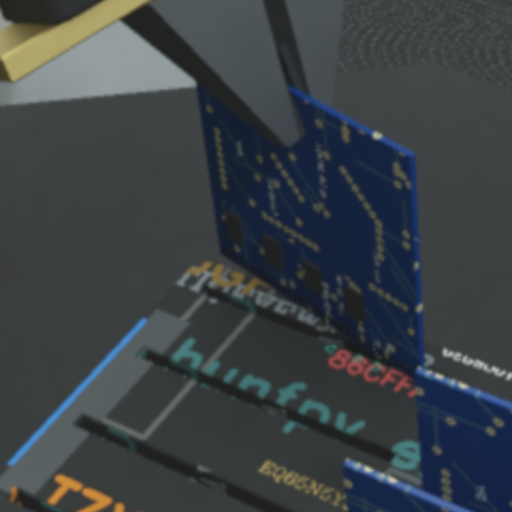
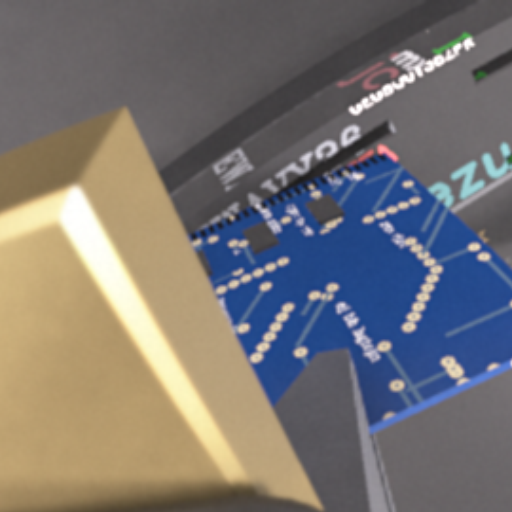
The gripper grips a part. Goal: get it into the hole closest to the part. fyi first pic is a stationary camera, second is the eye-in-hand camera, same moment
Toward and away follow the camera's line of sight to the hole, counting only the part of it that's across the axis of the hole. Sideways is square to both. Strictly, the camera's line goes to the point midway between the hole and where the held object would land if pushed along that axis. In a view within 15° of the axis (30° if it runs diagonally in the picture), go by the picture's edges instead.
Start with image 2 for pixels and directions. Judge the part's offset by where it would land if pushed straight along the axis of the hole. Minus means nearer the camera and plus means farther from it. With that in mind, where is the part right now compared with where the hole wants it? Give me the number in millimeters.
-3 mm

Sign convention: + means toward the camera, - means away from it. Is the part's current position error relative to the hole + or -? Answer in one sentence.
The error is +.

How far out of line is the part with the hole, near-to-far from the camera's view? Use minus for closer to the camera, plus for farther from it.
-3 mm

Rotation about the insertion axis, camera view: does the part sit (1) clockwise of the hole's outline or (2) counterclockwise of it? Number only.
1

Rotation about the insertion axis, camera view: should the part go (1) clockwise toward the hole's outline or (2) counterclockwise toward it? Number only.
2

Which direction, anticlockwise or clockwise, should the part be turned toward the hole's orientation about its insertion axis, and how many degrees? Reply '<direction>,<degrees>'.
anticlockwise,13

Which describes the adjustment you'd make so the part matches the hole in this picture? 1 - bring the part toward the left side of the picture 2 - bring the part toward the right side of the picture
2

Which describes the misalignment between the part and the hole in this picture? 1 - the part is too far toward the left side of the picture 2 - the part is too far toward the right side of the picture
1

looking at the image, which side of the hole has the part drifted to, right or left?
left
